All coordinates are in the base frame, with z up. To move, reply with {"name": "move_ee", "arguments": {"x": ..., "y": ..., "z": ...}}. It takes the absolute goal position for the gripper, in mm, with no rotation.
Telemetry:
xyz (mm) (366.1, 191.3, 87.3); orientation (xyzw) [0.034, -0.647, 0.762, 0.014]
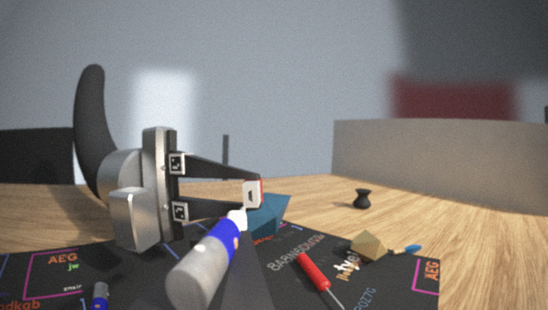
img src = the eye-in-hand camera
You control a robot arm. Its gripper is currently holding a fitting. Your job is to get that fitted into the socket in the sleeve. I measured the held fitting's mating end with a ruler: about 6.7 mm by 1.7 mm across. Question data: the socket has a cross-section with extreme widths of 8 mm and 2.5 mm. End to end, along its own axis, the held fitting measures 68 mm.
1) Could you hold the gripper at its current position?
{"name": "move_ee", "arguments": {"x": 366.1, "y": 191.3, "z": 87.3}}
